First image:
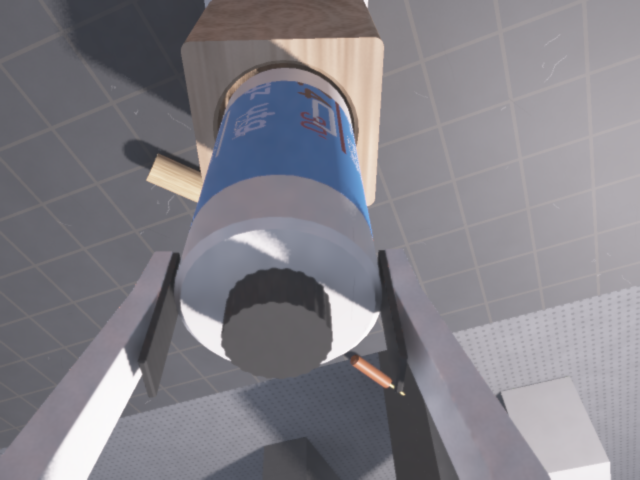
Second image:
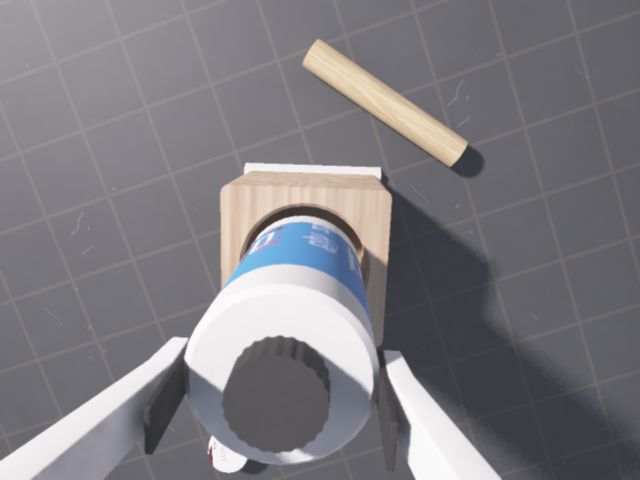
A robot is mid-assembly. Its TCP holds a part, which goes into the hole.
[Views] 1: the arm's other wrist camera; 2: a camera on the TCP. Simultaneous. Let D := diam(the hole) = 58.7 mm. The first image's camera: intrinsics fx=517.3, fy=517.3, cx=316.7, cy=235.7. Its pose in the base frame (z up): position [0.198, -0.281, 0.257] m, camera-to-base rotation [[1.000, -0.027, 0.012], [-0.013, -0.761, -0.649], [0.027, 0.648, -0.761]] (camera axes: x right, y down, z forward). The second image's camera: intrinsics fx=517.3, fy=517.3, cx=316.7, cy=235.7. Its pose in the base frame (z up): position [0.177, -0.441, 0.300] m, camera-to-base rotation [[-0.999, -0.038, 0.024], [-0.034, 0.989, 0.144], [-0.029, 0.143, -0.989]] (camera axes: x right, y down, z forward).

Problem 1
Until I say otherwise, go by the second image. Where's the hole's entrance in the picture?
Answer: [304, 267]
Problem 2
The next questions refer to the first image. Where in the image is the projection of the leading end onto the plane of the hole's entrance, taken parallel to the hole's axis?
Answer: [287, 129]
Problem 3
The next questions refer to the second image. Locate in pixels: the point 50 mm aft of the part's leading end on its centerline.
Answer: [295, 308]
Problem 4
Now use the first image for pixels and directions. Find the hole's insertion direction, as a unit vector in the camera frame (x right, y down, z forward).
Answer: [-0.03, -0.59, 0.81]
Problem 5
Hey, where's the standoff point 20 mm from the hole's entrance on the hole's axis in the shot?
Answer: [285, 155]
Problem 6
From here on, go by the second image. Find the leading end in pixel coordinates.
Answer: [303, 271]
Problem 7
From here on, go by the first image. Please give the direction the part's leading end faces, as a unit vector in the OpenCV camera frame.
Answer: [-0.03, -0.59, 0.80]
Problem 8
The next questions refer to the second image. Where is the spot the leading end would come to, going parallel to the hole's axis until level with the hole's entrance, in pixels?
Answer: [303, 271]
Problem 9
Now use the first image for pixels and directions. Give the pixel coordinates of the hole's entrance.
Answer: [286, 133]
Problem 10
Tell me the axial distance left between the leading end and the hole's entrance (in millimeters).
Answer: 0 mm
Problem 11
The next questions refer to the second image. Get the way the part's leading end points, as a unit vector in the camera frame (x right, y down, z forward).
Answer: [0.03, -0.21, 0.98]
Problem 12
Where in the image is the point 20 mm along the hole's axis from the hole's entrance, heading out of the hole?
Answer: [301, 280]
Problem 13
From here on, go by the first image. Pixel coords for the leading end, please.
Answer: [287, 129]
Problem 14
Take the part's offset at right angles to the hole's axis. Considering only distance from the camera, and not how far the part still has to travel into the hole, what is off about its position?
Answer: It is too close to the camera
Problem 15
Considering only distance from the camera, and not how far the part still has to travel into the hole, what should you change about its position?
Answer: Move it farther from the camera
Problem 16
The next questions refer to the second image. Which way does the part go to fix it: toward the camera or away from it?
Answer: Toward the camera, 2 mm.
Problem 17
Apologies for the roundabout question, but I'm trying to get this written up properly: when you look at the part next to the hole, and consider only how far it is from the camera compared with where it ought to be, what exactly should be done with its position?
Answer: Move it closer to the camera
